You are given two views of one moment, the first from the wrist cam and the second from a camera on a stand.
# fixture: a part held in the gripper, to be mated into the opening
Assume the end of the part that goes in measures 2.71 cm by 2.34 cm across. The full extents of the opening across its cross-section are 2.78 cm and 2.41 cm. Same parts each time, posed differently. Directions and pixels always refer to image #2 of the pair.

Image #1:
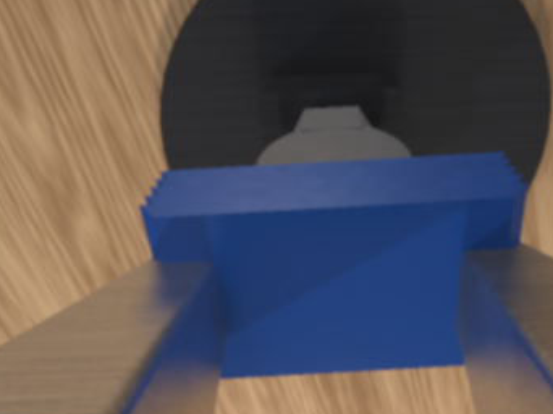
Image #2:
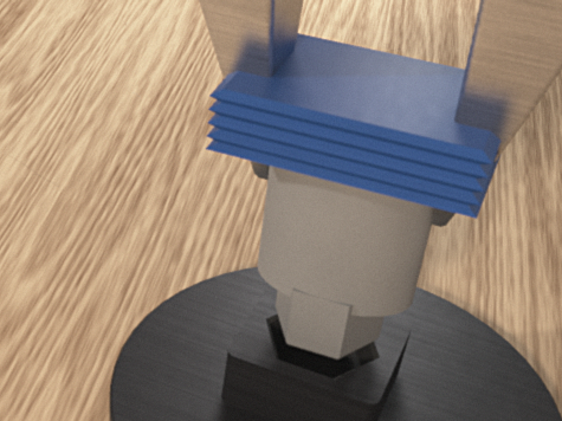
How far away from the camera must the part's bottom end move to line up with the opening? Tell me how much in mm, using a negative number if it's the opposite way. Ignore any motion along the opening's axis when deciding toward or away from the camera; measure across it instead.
-2.1
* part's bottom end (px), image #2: [325, 325]

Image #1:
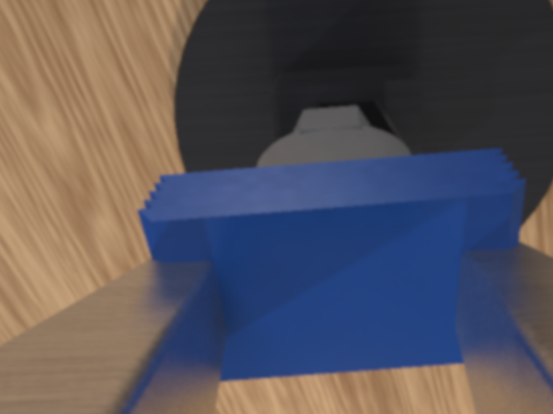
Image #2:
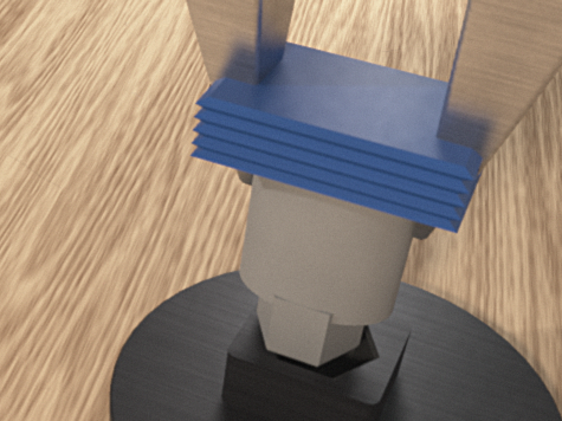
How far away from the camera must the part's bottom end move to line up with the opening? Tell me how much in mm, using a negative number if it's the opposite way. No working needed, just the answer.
-0.9
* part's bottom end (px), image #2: [306, 331]

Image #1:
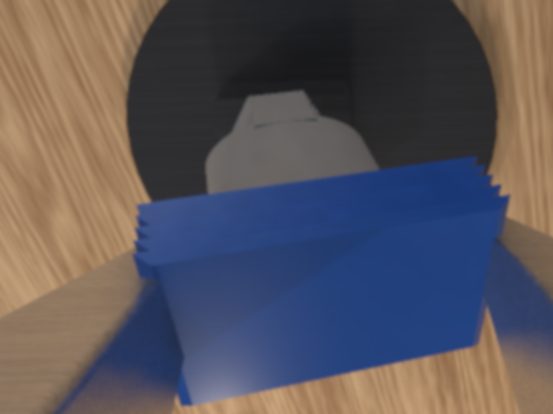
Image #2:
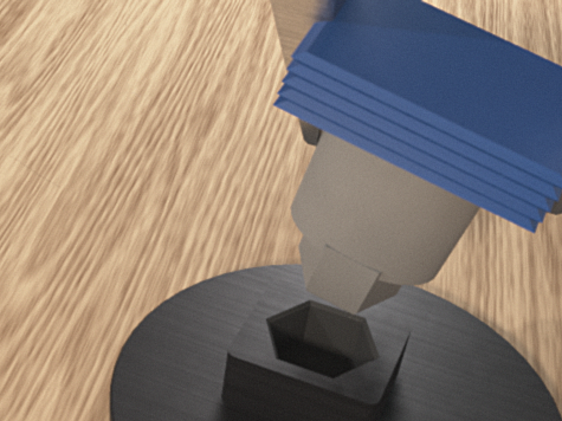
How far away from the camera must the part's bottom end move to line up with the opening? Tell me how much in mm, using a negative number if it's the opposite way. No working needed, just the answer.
-11.1
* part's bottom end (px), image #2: [345, 273]
